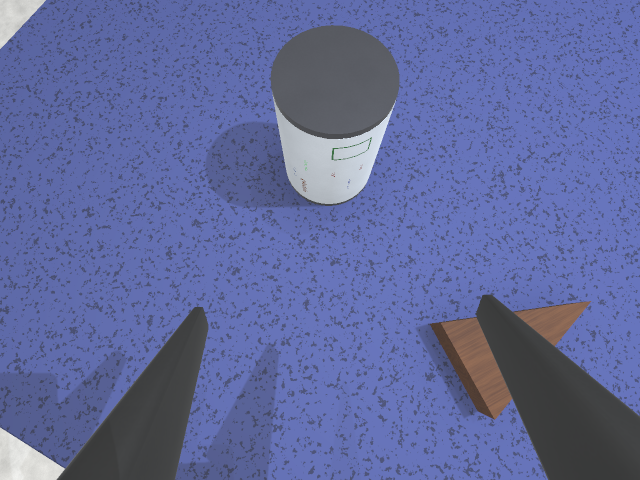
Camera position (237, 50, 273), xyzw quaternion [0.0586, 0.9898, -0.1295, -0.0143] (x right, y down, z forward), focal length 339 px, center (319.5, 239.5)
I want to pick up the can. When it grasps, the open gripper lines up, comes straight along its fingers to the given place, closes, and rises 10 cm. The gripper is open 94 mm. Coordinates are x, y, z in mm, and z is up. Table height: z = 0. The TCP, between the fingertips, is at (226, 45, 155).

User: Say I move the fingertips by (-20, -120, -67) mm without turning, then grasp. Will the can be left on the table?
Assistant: No.
